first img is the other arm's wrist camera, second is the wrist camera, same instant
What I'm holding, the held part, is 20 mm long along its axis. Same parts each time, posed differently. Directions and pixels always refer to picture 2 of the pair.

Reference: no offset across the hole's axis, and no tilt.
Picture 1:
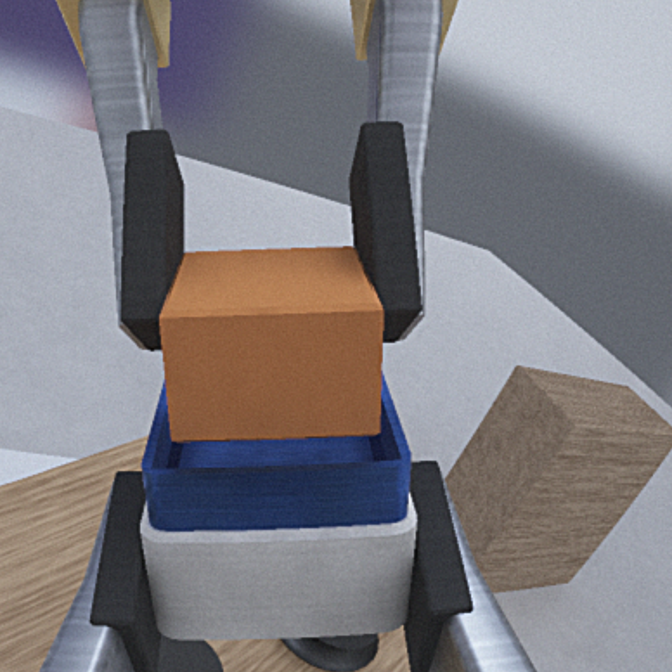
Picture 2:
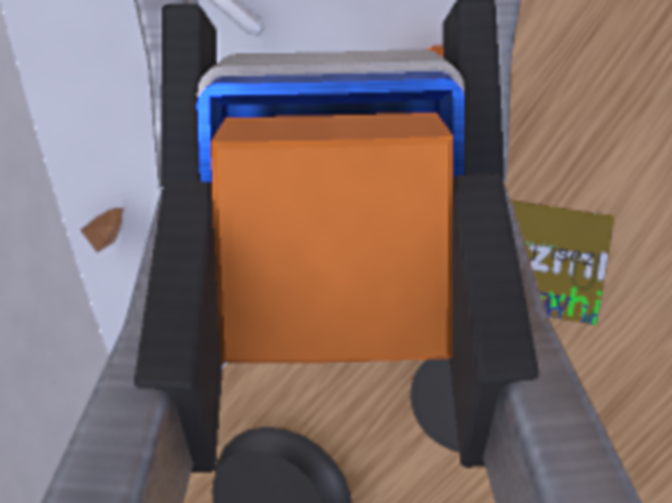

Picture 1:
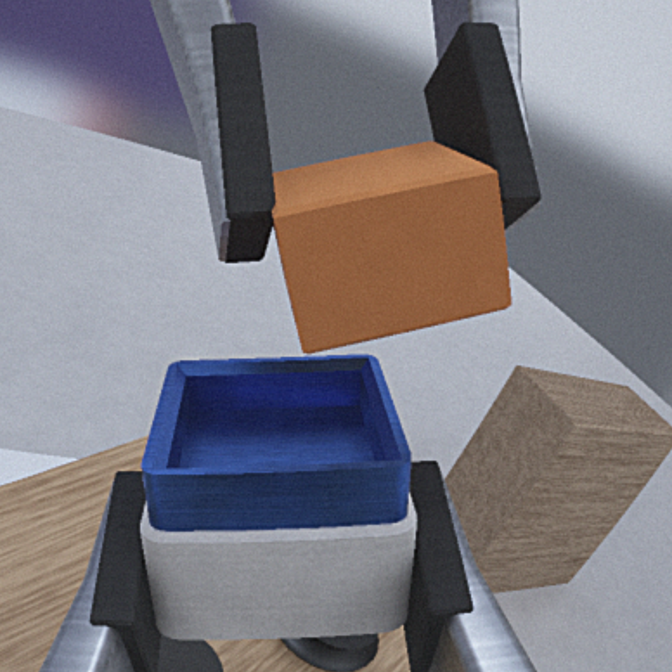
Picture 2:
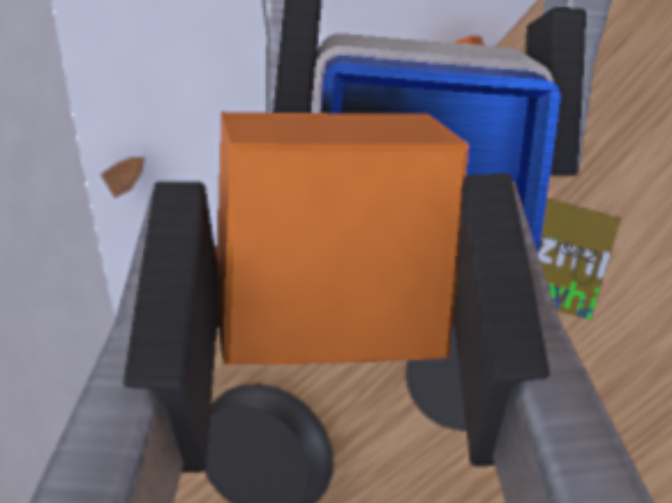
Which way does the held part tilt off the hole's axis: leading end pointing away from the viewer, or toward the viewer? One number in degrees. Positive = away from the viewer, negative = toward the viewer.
-3
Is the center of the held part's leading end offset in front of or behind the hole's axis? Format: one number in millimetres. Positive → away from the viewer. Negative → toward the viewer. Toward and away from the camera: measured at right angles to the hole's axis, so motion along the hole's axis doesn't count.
-5
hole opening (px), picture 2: (432, 188)
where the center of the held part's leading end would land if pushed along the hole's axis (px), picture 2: (321, 181)
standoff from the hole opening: 18 mm

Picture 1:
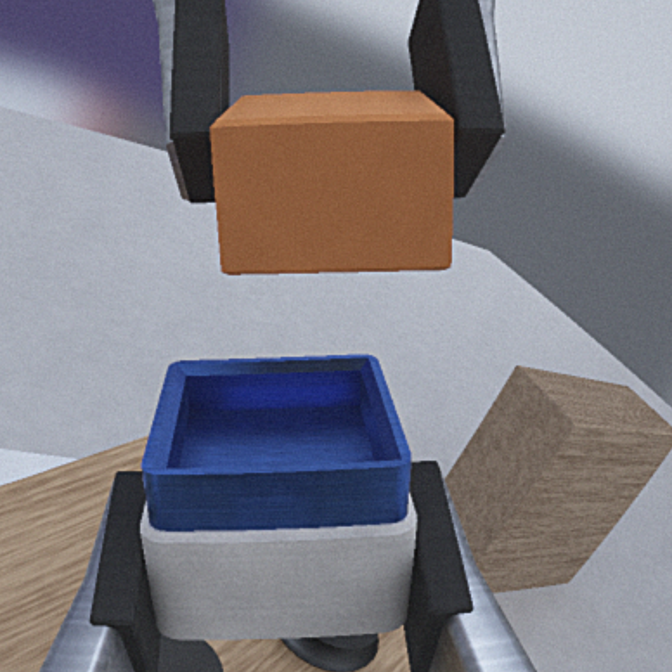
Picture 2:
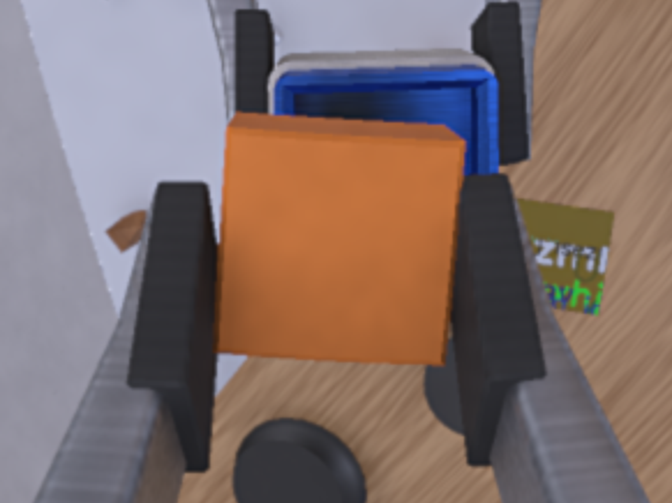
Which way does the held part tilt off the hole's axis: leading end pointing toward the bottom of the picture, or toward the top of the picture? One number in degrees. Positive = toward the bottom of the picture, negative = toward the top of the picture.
2
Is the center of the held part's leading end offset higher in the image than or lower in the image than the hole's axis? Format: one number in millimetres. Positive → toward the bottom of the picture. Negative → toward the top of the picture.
-1
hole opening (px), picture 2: (388, 183)
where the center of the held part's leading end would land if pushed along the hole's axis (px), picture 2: (331, 180)
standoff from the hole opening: 28 mm
